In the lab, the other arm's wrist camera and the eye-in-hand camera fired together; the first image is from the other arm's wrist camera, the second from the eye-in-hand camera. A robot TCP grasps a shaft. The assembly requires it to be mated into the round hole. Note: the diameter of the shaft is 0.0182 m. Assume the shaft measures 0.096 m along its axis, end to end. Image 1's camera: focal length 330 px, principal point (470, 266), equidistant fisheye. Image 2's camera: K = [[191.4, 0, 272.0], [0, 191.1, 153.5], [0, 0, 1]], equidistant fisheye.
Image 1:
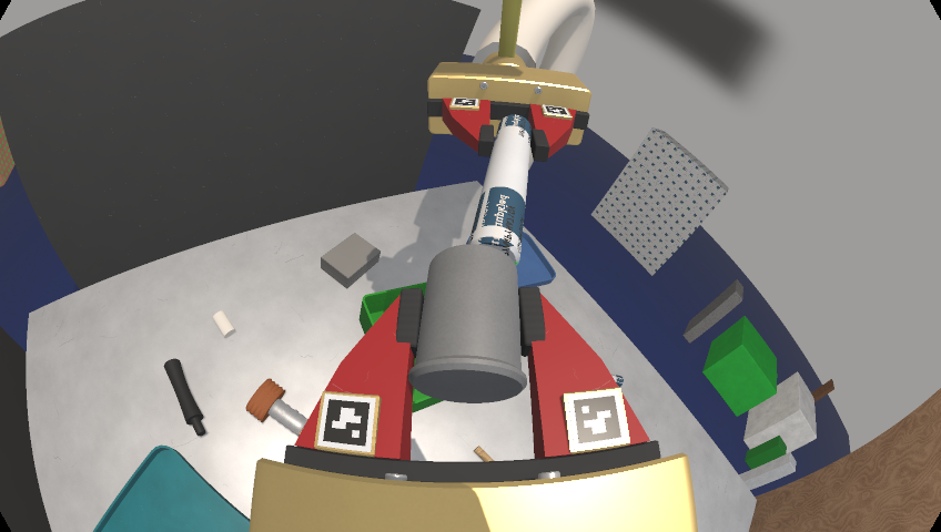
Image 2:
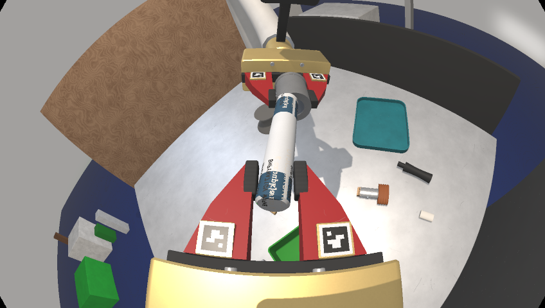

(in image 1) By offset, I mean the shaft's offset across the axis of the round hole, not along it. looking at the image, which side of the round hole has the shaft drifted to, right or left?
right

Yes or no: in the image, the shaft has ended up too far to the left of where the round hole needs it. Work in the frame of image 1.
No

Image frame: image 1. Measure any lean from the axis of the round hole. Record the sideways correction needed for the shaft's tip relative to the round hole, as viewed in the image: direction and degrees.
Right, 8°

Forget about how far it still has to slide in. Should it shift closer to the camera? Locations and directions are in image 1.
No

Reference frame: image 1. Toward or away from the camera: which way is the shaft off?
Toward the camera

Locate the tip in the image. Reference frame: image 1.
(492, 258)

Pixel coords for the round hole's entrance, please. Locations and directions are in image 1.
(472, 274)

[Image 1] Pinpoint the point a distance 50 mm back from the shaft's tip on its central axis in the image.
(507, 174)

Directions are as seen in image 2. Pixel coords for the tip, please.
(287, 101)

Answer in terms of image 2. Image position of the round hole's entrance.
(294, 107)

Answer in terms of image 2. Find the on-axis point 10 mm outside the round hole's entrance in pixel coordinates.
(295, 114)

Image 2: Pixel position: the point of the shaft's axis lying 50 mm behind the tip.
(281, 142)

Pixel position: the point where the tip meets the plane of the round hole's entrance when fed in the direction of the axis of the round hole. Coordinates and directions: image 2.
(287, 100)

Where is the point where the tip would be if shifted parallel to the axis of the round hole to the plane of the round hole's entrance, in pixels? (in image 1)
(492, 261)

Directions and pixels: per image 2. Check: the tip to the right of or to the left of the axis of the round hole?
left
